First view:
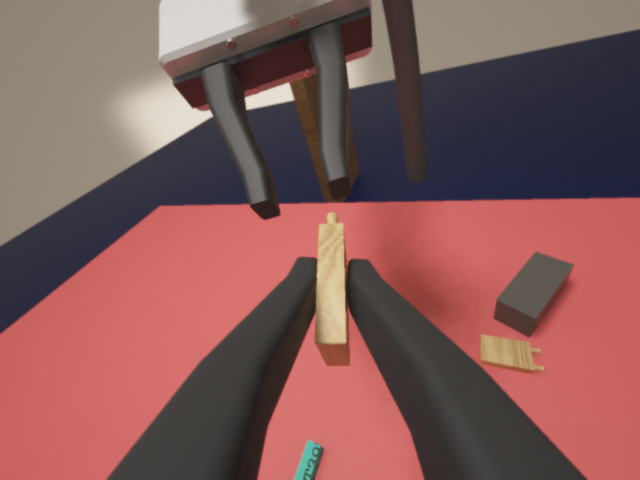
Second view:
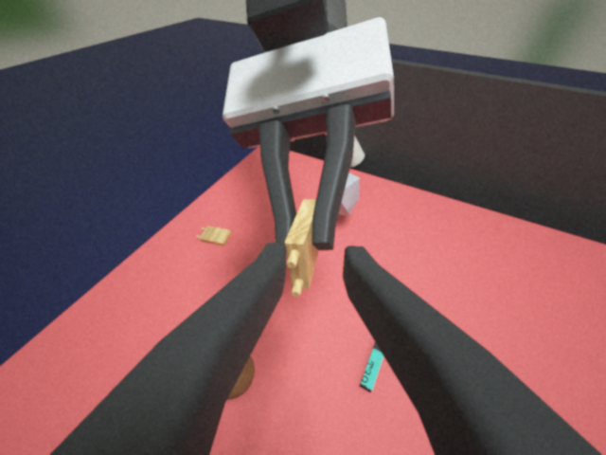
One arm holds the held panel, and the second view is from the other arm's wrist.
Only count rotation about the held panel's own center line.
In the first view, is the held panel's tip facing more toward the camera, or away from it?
away

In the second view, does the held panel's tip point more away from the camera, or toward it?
toward

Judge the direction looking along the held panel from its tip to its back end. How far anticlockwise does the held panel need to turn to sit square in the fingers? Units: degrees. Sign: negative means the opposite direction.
+8
